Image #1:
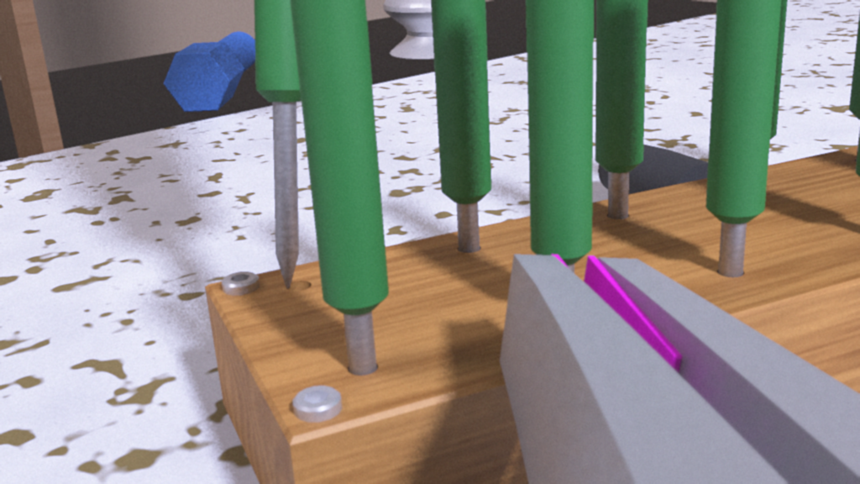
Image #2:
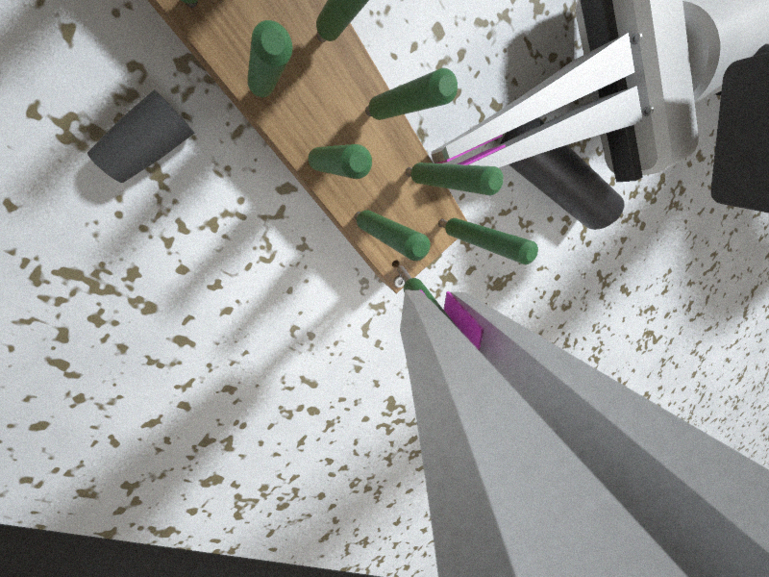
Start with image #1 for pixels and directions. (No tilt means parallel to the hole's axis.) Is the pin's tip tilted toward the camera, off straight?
Yes.

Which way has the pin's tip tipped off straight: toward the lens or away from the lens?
Toward the lens, by 11°.

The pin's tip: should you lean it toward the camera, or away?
away

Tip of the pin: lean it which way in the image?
Right

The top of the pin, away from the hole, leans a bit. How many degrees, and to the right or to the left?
6° to the right

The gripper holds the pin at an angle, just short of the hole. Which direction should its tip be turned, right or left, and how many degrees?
Right, 6 degrees

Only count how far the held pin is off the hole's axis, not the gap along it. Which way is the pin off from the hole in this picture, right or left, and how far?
Left, 1.9 mm

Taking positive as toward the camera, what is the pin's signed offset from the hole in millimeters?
+0.9 mm
